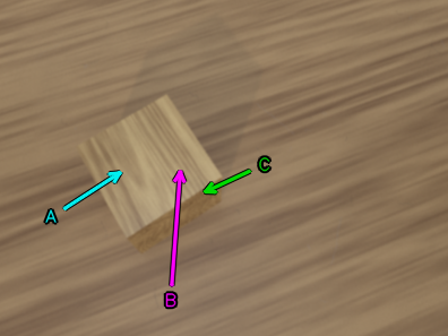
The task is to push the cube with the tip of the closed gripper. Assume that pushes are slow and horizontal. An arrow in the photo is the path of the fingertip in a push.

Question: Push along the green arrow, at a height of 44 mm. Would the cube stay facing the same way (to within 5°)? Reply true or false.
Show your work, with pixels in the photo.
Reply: The push goes from (249, 171) to (205, 191).
In the photo, it goes mostly left.
The center of mass is at (153, 176). Projected to the push's height, it's at (151, 169).
The push's line passes below the center of mass.
Pushing left, below the center of mass, turns it clockwise.
Answer: false
